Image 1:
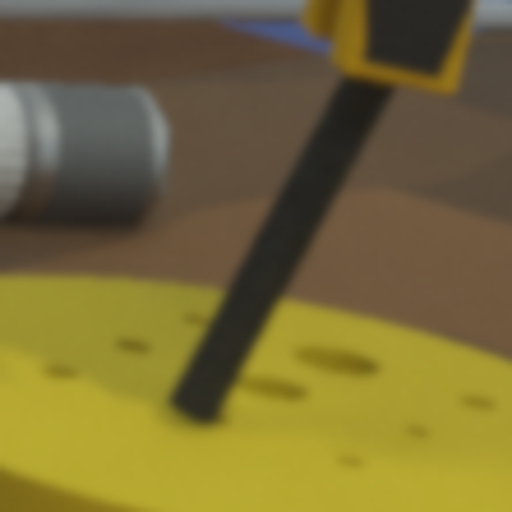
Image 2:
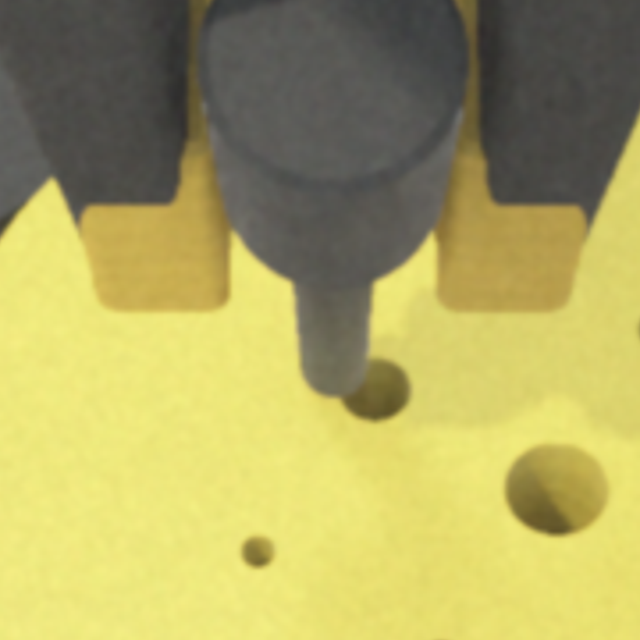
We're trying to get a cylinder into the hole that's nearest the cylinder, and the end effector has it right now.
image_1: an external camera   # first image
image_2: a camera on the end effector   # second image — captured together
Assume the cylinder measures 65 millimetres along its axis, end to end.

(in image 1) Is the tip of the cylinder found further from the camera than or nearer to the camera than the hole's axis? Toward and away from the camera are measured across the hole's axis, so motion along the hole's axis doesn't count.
nearer
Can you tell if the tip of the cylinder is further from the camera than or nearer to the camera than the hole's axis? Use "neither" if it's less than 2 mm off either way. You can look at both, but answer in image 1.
nearer
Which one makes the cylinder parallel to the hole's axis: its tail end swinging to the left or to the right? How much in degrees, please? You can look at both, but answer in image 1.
left, 19°
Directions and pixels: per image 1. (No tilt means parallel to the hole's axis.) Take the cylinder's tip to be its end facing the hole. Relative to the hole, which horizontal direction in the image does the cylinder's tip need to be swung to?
Right
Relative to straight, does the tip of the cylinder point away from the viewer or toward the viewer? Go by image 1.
toward
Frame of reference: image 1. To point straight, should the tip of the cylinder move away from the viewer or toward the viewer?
away
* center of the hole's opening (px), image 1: (201, 416)
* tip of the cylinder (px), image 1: (189, 413)
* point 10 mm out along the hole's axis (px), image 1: (218, 313)
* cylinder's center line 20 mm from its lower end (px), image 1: (292, 224)
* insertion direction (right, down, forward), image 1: [-0.15, 0.98, 0.12]
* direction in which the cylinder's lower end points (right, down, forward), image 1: [-0.47, 0.88, 0.04]
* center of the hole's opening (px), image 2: (375, 389)
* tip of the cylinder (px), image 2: (333, 363)
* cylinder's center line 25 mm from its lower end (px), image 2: (333, 284)
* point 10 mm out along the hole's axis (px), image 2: (371, 316)
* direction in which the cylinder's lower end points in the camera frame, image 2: [0.00, 0.03, 1.00]
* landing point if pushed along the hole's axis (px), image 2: (333, 370)
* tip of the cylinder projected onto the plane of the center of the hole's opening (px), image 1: (188, 424)
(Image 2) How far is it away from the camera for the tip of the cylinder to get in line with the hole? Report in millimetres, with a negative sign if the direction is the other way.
-1.8
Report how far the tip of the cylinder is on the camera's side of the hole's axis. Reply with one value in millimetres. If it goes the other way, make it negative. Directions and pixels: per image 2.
-1.8
